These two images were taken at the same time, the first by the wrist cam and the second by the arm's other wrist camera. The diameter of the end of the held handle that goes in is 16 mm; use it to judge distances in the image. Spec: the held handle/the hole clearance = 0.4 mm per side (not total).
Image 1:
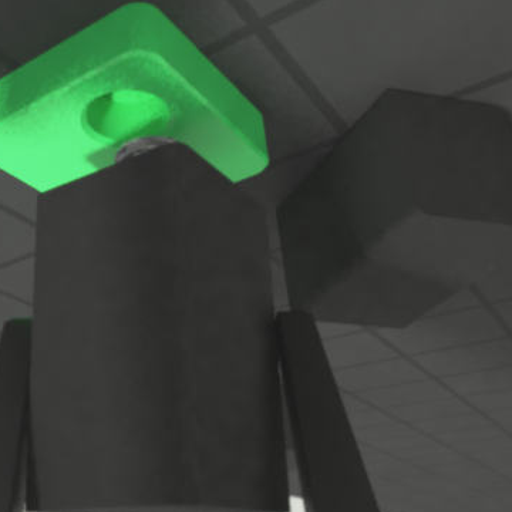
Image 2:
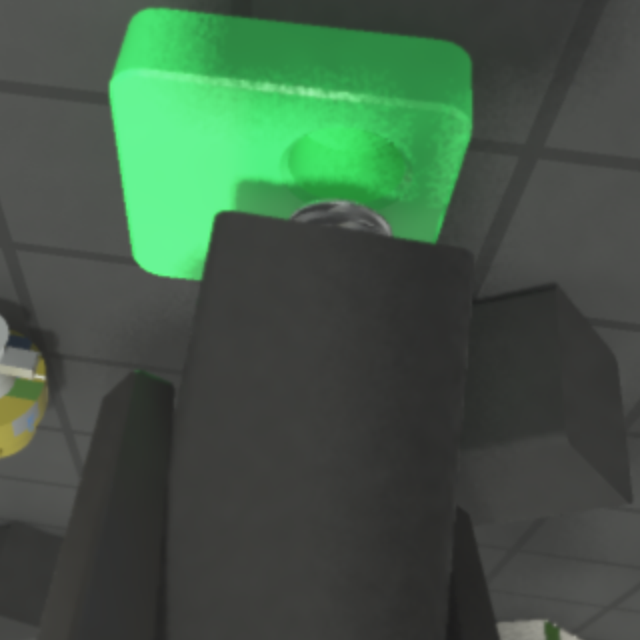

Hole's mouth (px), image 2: (345, 173)
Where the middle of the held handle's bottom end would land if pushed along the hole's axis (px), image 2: (341, 207)
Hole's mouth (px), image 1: (127, 121)
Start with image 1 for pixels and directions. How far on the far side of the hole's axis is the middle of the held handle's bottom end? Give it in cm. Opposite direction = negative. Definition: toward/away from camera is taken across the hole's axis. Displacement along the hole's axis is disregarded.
0.62
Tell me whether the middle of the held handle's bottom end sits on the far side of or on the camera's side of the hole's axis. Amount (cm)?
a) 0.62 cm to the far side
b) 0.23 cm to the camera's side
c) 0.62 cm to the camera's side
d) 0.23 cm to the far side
a
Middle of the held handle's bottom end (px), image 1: (152, 154)
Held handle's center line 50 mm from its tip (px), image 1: (158, 410)
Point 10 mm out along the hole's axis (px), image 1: (127, 162)
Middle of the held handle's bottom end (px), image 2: (339, 228)
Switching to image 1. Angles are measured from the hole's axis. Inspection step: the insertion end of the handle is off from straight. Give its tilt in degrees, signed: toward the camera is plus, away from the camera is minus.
3°
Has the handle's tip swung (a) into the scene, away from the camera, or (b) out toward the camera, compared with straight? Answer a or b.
b
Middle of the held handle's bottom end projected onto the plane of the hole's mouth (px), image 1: (152, 138)
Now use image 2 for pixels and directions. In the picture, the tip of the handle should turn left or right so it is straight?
left
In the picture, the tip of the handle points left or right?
right
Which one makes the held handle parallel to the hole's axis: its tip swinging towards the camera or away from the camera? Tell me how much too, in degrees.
Away, 2 degrees
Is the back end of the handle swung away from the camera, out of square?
Yes
